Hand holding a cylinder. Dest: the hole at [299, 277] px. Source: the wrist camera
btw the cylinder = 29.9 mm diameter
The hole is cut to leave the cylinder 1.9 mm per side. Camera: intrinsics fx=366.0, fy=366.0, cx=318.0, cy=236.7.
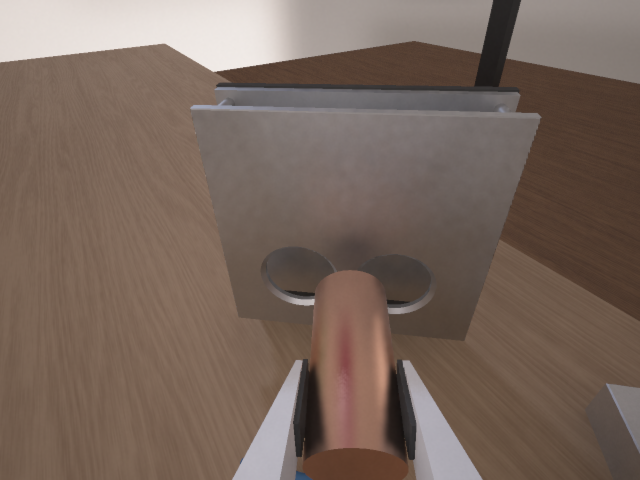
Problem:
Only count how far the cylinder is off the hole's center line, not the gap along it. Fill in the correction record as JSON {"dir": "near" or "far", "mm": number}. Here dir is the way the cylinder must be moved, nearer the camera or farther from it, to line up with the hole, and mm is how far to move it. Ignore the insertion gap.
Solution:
{"dir": "far", "mm": 9.7}
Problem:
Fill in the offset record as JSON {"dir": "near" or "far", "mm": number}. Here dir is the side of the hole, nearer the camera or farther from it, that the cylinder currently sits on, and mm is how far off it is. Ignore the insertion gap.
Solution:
{"dir": "near", "mm": 9.7}
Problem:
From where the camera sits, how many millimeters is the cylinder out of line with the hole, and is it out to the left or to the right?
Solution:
23.8 mm, to the right
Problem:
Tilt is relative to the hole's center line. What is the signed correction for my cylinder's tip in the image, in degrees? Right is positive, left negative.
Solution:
6°
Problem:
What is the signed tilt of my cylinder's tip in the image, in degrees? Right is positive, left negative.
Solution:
-6°
